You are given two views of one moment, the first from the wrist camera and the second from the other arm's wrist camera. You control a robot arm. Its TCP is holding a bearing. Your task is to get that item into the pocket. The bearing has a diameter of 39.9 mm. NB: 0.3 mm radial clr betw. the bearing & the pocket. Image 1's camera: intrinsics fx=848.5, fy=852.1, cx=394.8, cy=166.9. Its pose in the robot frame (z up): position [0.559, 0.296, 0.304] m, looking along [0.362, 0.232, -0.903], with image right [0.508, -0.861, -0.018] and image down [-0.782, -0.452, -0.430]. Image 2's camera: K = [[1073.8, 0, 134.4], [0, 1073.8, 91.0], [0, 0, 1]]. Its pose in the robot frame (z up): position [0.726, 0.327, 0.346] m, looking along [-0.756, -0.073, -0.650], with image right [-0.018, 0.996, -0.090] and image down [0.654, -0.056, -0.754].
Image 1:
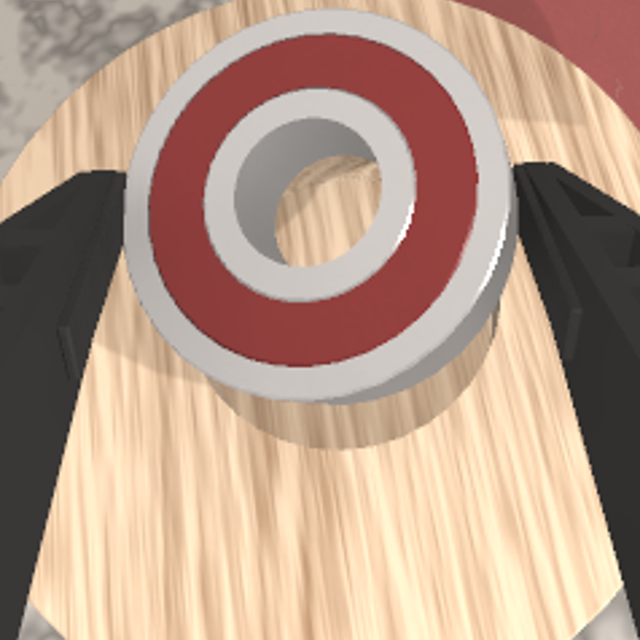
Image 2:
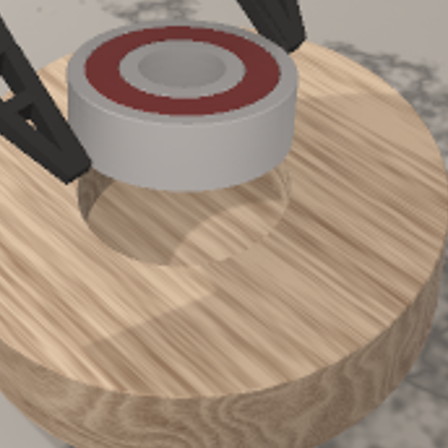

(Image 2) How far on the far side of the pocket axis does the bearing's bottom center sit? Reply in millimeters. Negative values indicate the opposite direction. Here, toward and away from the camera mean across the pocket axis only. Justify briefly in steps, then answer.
Image 2: bottom at (180, 129), pocket at (183, 183)
Image 1: bottom at (339, 219), pocket at (342, 284)
Let g be the gap along the axis, d the offset away from image 2's camera, and s the offset to the right in image 2
s ≈ 0.4 mm
In image 2 it looks 9.7 mm out along the axis: 0.7 g + 0.72 d = 9.7
In image 1 it looks 7.0 mm out along the axis: 0.31 g - 0.7 d + 0.64 s = 7.0
Solving: g = 16.3 mm, d = -2.4 mm
=> -2.4

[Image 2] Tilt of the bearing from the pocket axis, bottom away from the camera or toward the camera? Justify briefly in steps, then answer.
Bottom at (180, 129)
10 mm back along its center line: (181, 79)
If it were straight, that would be at (176, 86)
The difference has a component of 7.8 px away from the camera
At about 3.75 px/mm, that's 7.8 / 3.75 = 2.1 mm
Its tail end leans asin(2.1 / 10) = 12° that way, so its bottom points toward the camera
=> Toward

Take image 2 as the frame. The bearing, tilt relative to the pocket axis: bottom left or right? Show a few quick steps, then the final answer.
Bottom at (180, 129)
10 mm back along its center line: (181, 79)
If it were straight, that would be at (176, 86)
The difference has a component of 5.6 px right
At about 5.79 px/mm, that's 5.6 / 5.79 = 1.0 mm
Its tail end leans asin(1.0 / 10) = 6° that way, so its bottom points left
=> Left
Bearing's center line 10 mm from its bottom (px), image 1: (313, 196)
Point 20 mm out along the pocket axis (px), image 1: (328, 227)
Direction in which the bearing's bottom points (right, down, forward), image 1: [0.20, 0.29, 0.94]
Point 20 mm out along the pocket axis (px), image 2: (176, 104)
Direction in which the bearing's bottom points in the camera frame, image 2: [0.00, 0.88, 0.48]
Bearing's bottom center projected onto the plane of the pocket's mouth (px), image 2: (185, 192)
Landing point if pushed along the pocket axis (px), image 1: (349, 267)

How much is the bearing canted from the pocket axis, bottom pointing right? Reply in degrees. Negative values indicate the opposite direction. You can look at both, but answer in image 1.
12

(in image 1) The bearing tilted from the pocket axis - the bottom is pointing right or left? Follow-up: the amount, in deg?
Right, 12°
